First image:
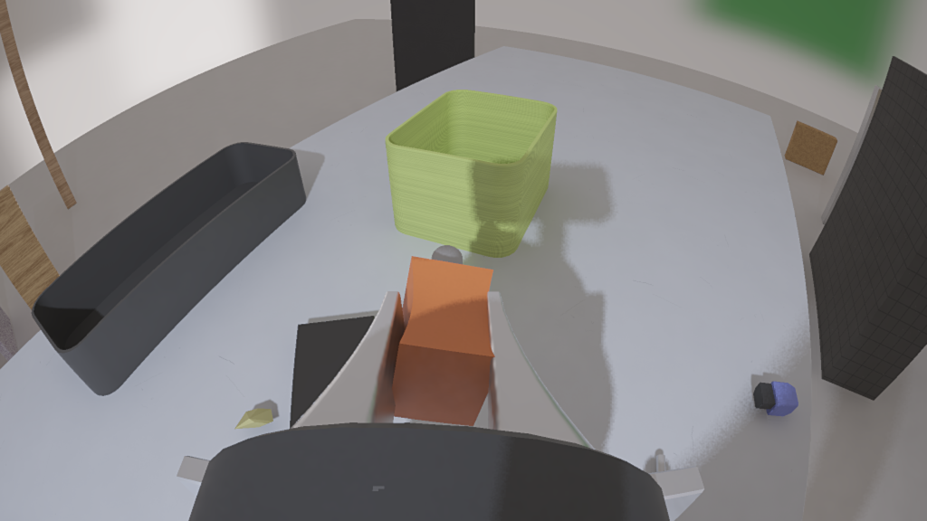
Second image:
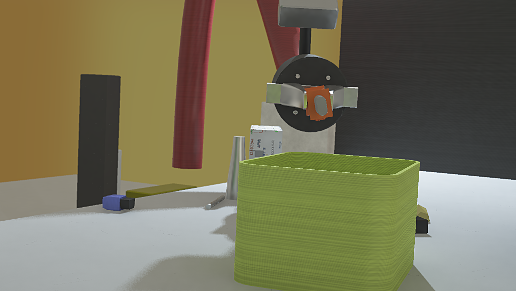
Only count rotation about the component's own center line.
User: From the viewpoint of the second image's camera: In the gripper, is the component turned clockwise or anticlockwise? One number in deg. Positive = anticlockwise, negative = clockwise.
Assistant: +13
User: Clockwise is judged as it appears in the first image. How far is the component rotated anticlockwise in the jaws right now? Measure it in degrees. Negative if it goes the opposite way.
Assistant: -13
